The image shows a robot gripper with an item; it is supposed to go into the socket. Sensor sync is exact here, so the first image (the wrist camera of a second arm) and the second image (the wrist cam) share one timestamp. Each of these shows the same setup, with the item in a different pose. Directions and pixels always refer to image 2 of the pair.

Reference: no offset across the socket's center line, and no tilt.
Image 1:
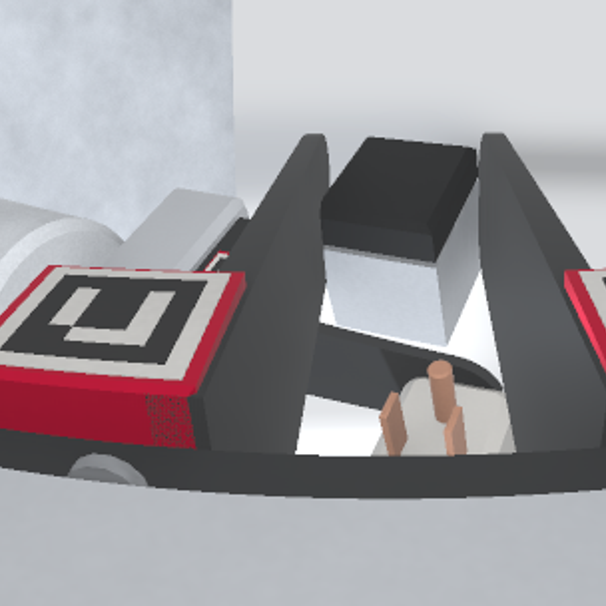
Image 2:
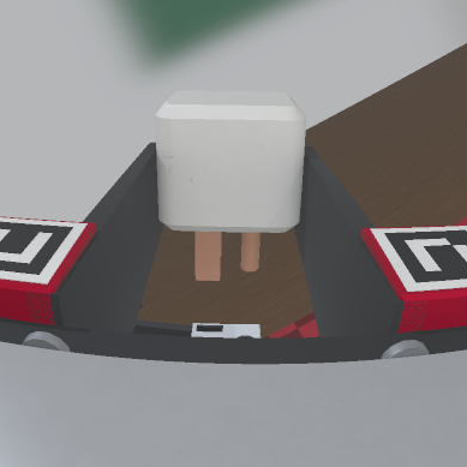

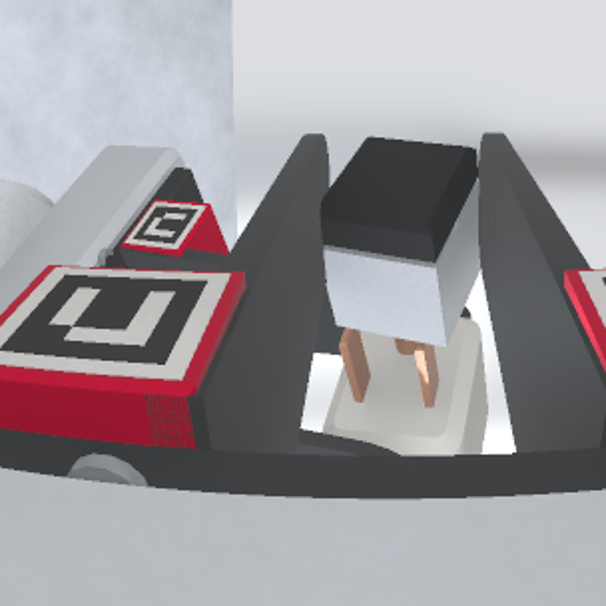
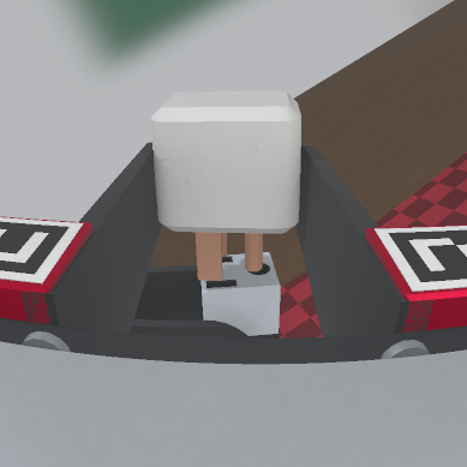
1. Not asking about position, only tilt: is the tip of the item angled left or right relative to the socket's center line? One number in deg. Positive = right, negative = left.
0
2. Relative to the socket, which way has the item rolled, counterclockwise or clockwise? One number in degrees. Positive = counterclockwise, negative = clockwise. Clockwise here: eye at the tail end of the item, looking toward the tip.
-10
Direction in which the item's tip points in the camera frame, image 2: [0.04, 0.96, 0.27]

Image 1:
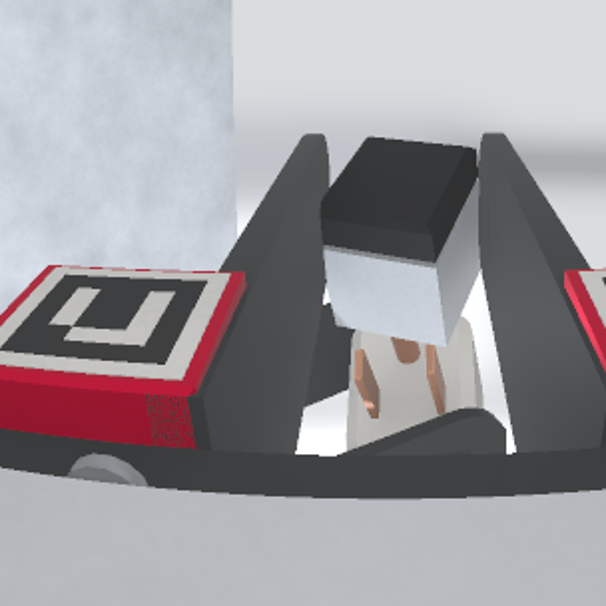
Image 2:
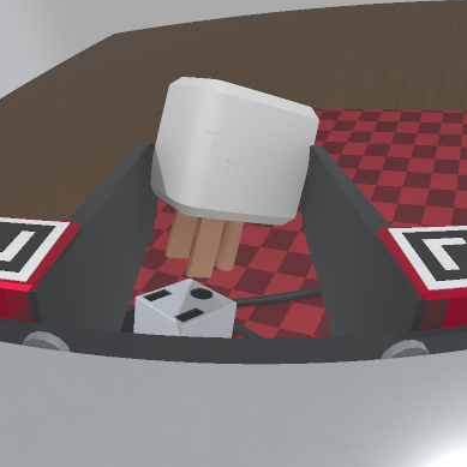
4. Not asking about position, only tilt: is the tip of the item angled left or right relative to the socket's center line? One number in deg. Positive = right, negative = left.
-7
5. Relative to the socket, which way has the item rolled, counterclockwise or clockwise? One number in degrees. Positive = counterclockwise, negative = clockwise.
-19
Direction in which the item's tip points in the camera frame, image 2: [-0.23, 0.97, 0.05]
